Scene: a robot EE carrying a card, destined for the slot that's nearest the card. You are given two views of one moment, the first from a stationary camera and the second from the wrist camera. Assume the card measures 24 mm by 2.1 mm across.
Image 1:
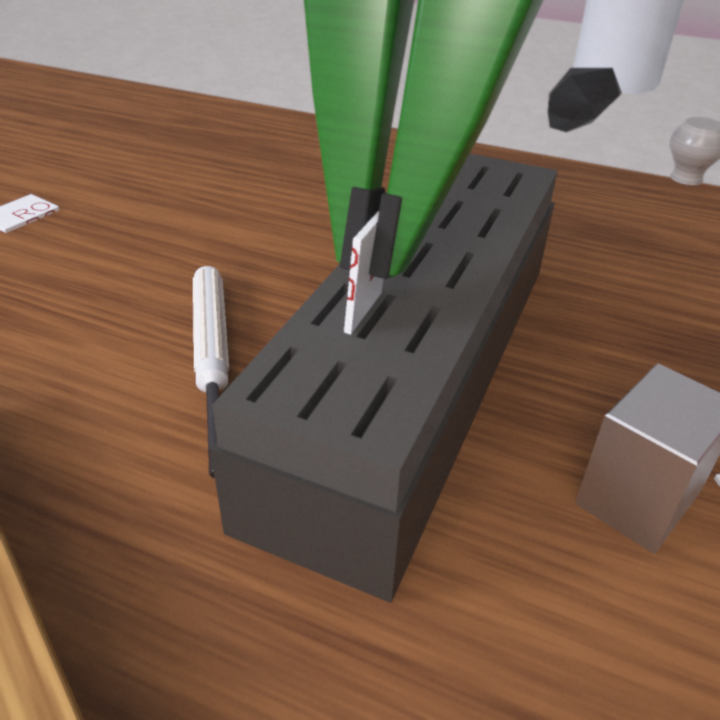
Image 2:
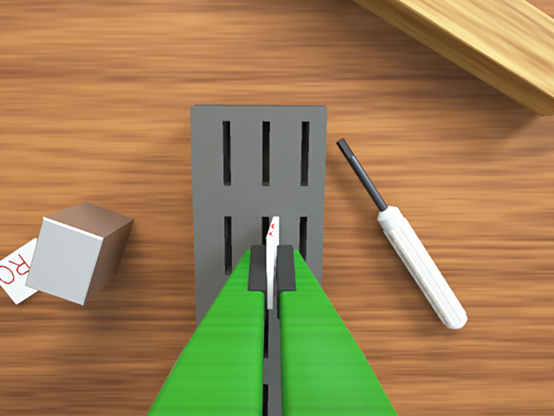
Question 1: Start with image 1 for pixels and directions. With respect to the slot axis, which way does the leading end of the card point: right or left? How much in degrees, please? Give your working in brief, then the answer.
Leading end at (363, 312)
30 mm back along its center line: (373, 226)
If it were straight, that would be at (366, 224)
The difference has a component of 7.3 px right
At about 3.6 px/mm, that's 7.3 / 3.6 = 2.0 mm
Its rear end leans asin(2.0 / 30) = 4° that way, so its leading end points left
=> 4 degrees left

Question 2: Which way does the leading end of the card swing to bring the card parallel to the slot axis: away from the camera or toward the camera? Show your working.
If it were straight, the card would be seen about 55° from end-on
It's seen about 53° from end-on
Its rear end leans 55 - 53 = 2° toward the camera, so its leading end points away from the camera
=> toward

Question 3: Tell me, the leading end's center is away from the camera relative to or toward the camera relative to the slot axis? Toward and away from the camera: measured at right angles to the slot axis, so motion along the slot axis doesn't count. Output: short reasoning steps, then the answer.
Image 1: leading end at (363, 312), slot at (376, 315)
Image 2: leading end at (276, 246), slot at (265, 246)
Let g be the gap along the axis, d the offset away from image 1's camera, and s the offset to the right in image 1
s ≈ -4.1 mm
In image 1 it looks 0.9 mm out along the axis: 0.81 g + 0.58 d + 0.01 s = 0.9
In image 2 it looks -0.5 mm out along the axis: 0.29 g + 0.87 d + 0.4 s = -0.5
Solving: g = 0.3 mm, d = 1.2 mm
=> away

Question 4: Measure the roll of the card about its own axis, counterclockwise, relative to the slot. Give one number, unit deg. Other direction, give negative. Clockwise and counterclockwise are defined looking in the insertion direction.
0
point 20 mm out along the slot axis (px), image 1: (379, 259)
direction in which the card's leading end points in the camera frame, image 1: [-0.09, 0.76, 0.64]
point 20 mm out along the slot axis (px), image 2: (264, 262)
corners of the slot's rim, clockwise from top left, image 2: (261, 216), (269, 216), (268, 276), (261, 276)
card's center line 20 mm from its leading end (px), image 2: (272, 262)
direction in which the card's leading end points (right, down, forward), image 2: [0.07, -0.18, 0.98]
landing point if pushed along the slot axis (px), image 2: (276, 246)
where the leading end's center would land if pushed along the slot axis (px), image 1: (363, 312)

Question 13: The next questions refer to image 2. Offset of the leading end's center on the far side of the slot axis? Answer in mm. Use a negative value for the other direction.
-0.3
